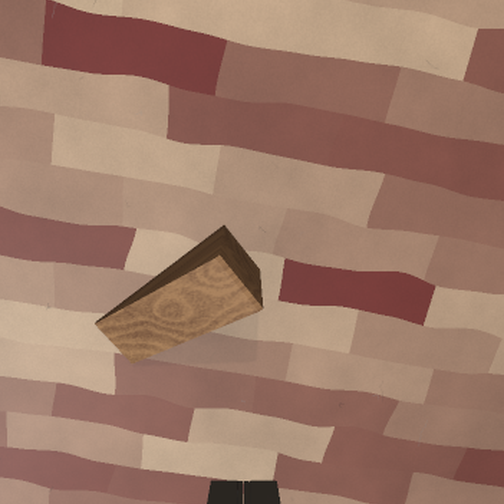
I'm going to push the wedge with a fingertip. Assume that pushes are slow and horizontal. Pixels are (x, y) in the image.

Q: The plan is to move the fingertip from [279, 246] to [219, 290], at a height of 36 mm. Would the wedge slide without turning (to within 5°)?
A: Yes.

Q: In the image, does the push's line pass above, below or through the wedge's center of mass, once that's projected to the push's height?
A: Through it

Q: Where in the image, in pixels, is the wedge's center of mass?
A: [192, 294]

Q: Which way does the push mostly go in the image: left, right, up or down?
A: left
